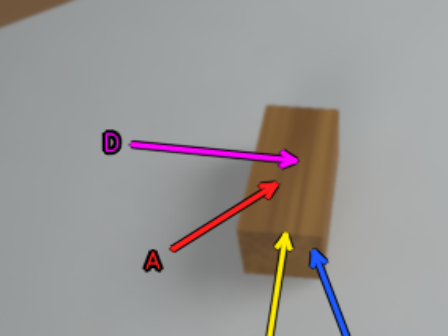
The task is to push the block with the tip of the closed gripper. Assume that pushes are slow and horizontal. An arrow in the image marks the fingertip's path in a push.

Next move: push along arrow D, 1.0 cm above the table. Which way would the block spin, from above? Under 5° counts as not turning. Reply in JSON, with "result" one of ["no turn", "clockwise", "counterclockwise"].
{"result": "clockwise"}
